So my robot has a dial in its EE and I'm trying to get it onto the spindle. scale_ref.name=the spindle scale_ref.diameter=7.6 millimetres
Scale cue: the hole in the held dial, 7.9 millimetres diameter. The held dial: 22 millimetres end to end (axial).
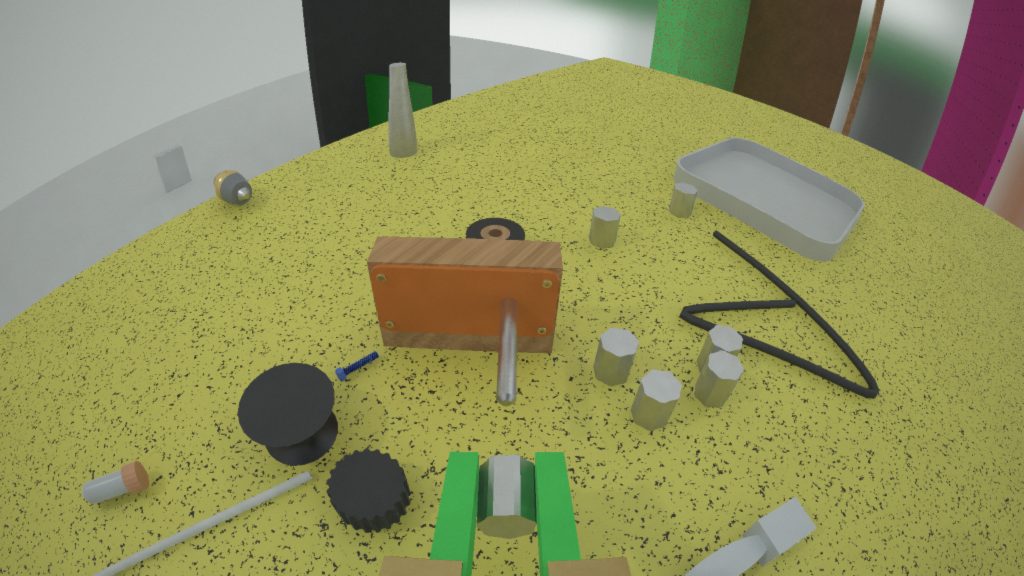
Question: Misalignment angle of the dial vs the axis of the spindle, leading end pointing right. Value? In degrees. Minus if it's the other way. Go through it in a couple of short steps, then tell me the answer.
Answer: Leading end at [507, 468]
20 mm back along its center line: [507, 521]
If it were straight, that would be at [506, 522]
The difference has a component of 0.8 px right
At about 3.2 px/mm, that's 0.8 / 3.2 = 0.2 mm
Its tail end leans asin(0.2 / 20) = 1° that way, so its leading end points left
Answer: -1
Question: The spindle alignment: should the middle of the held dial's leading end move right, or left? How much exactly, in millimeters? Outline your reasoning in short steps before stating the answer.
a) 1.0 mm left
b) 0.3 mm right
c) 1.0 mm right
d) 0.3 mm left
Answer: Leading end at [507, 468], spindle at [506, 403]
Gap along the axis ≈ 26.8 mm
Pushed straight on, it lands at [508, 405]
Its miss has a component of 2.7 px right
Scale that way ≈ 2.7 px/mm
Offset = 2.7 / 2.7 = 1.0 mm
Answer: a
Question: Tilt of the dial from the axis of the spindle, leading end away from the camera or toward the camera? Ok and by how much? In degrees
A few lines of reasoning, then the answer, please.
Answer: If it were straight, the dial would be seen about 62° from end-on
It's seen about 58° from end-on
Its tail end leans 62 - 58 = 4° toward the camera, so its leading end points away from the camera
Answer: Away, 4 degrees
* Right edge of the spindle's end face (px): [511, 403]
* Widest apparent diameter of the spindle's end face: 11 px
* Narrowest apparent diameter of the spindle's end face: 6 px
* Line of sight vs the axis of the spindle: 54 degrees
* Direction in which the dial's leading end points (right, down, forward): [0.00, -0.59, 0.80]
